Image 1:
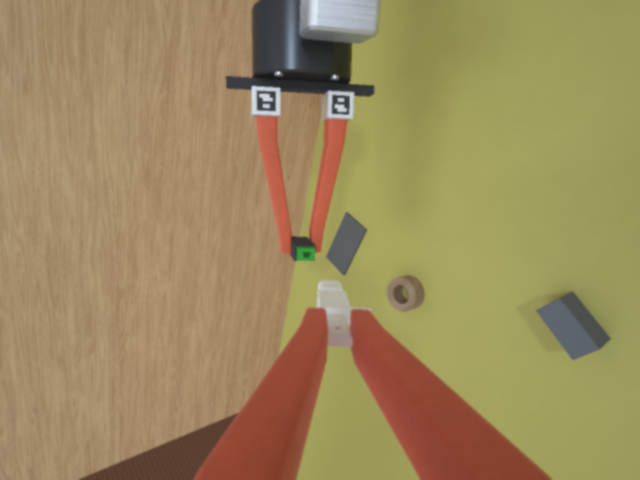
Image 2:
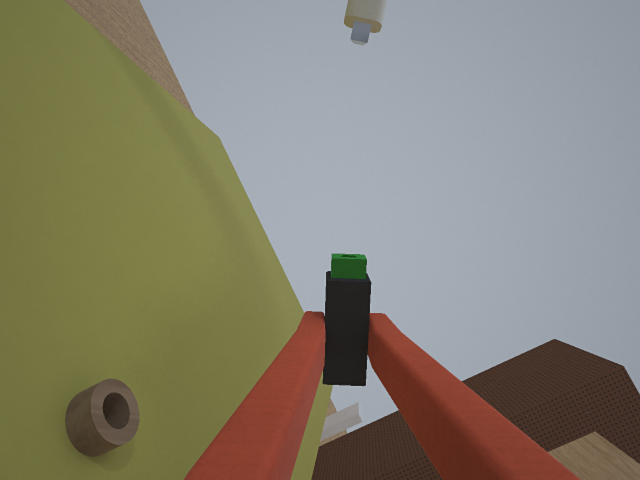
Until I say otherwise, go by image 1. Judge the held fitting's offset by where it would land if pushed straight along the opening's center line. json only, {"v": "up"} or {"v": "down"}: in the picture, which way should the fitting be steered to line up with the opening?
{"v": "up"}

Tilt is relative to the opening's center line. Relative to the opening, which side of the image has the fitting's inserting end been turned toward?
Right
